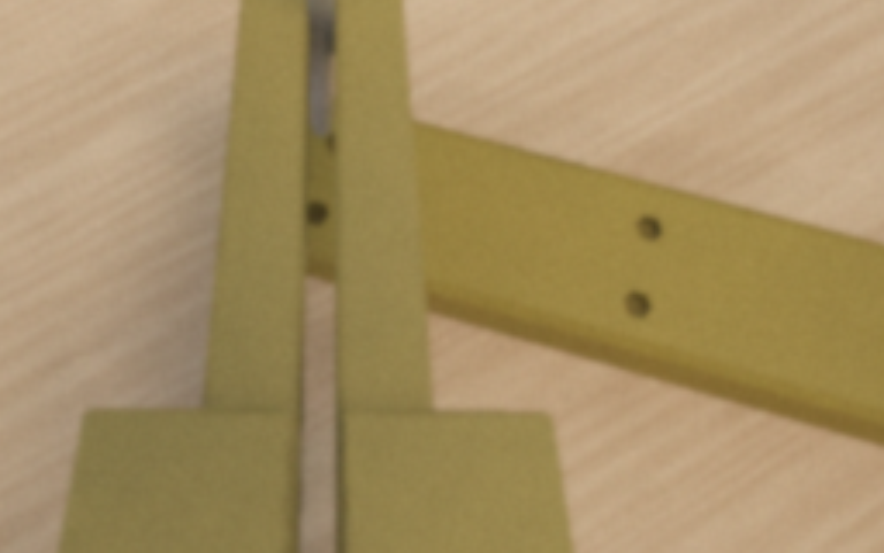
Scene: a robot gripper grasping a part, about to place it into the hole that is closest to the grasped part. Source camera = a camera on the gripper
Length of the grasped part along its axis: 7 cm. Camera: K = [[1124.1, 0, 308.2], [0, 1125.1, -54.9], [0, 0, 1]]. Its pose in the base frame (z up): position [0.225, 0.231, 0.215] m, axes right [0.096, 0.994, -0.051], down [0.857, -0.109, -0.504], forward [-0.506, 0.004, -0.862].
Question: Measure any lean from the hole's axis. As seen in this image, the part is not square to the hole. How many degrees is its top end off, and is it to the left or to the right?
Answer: 2 degrees, to the right

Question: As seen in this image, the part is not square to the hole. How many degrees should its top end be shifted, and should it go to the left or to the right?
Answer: 2 degrees, to the left

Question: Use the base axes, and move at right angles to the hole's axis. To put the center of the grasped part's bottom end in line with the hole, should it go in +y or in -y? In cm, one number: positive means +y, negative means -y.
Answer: +0.26

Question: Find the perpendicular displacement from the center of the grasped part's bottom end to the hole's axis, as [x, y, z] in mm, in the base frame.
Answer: [-0.4, 2.6, 0.0]

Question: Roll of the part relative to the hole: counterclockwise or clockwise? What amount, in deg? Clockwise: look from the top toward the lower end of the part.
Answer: Hard to tell from this view: somewhere between 22° clockwise and 19° counterclockwise. A closer look or another angle would help.

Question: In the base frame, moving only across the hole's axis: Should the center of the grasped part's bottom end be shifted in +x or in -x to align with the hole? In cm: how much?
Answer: -x, 0.04 cm

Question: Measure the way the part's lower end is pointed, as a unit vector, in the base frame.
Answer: [-0.03, -0.04, -1.00]

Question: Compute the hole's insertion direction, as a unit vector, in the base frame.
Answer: [0.00, 0.00, -1.00]

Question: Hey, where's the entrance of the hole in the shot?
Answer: (337, 143)

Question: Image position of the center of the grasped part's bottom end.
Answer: (321, 127)

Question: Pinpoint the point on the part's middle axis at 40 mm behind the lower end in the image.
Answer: (322, 32)

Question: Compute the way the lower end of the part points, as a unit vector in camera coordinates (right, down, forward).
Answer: [0.01, 0.49, 0.87]

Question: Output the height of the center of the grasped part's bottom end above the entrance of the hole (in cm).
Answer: 0.96 cm

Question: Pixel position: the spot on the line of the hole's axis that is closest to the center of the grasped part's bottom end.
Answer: (335, 124)

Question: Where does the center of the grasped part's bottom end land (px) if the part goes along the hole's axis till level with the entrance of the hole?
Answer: (323, 146)
